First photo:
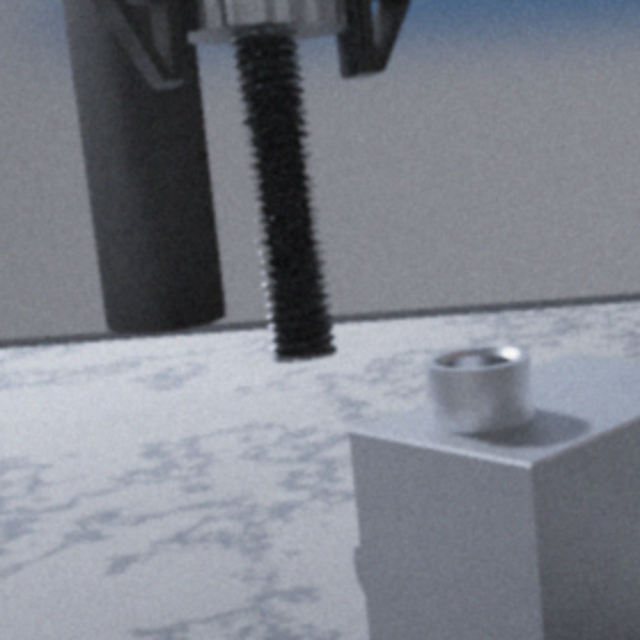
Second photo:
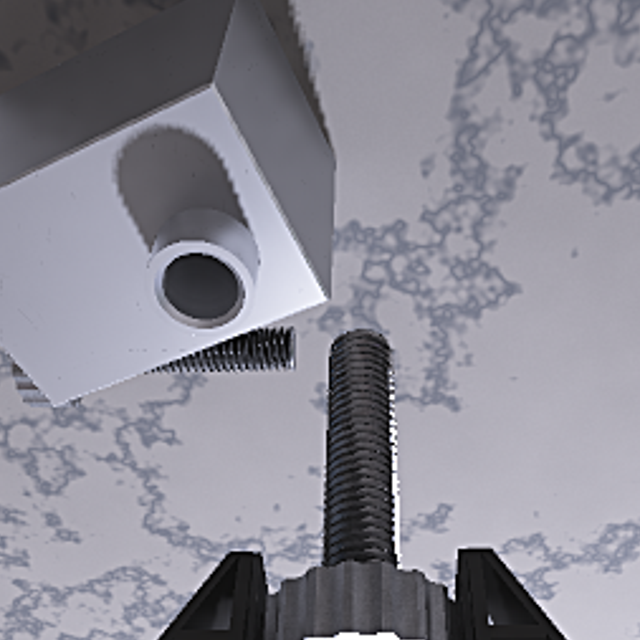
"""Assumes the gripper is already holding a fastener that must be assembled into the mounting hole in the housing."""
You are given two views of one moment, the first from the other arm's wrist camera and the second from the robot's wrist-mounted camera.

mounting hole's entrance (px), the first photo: [477, 357]
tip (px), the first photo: [305, 357]
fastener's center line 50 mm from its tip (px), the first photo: [270, 78]
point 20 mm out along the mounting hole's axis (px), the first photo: [468, 250]
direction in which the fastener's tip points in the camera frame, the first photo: [0.10, 0.99, 0.10]
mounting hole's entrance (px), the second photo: [199, 291]
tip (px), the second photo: [361, 352]
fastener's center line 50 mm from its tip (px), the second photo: [361, 575]
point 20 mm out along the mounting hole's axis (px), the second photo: [185, 358]
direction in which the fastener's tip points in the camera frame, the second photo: [0.00, -0.78, 0.63]
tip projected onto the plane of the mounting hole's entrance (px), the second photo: [361, 344]
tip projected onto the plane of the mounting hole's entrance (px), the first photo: [307, 371]

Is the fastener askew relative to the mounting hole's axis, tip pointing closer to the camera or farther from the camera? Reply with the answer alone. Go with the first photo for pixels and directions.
closer

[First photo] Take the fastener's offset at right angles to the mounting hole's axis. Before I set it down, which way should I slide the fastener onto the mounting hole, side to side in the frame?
Right

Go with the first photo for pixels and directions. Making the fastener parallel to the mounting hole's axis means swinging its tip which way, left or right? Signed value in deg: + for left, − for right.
1

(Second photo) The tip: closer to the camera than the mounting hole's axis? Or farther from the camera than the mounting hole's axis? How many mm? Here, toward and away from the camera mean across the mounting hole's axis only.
farther, 7 mm

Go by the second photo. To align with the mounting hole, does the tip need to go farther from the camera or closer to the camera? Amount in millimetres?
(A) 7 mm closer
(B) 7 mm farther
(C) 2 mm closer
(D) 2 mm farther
A
